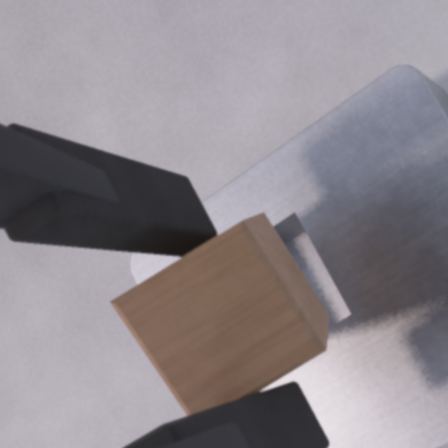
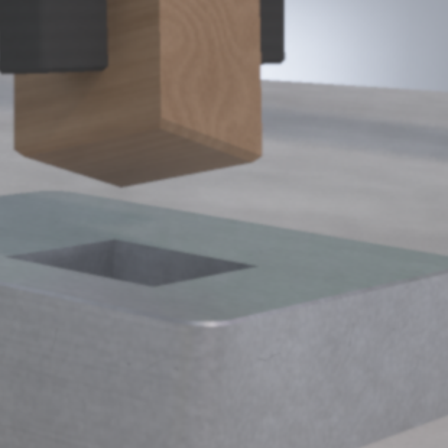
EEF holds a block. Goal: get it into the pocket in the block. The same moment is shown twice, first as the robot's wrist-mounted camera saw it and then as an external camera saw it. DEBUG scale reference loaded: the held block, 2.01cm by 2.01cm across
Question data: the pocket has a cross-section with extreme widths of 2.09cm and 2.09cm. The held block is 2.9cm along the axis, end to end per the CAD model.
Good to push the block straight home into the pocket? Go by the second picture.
Not yet. Tilt the block's back end 4° right and 22° to the near side, pivoting on its leading end. Then slide it straight in.
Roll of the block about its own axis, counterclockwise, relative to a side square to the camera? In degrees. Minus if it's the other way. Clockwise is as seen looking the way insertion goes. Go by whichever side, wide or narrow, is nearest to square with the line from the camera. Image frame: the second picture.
-35
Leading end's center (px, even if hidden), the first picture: [245, 295]
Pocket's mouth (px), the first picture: [276, 291]
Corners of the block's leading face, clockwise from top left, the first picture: [167, 277], [263, 218], [322, 313], [228, 370]
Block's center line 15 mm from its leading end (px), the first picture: [233, 310]
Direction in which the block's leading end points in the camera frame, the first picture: [-0.07, -0.14, 0.99]
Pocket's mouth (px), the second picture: [132, 261]
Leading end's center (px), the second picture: [139, 159]
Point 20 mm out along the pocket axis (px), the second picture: [144, 85]
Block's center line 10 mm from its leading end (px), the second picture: [138, 74]
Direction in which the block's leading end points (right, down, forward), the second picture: [0.00, 0.99, -0.14]
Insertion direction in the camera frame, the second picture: [-0.06, 0.97, 0.24]
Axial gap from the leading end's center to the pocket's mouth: 11.7 mm
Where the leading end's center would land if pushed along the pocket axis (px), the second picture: [132, 261]
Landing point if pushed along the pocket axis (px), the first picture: [277, 291]
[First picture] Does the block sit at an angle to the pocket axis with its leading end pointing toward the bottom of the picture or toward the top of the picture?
Up
